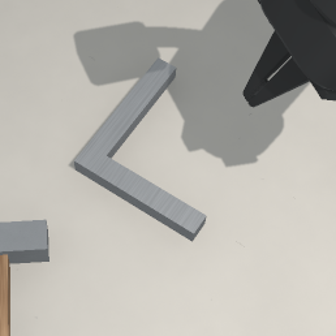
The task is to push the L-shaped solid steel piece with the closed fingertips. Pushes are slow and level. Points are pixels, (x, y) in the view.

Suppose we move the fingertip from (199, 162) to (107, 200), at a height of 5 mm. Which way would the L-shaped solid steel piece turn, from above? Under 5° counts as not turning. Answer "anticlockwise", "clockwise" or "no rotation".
clockwise
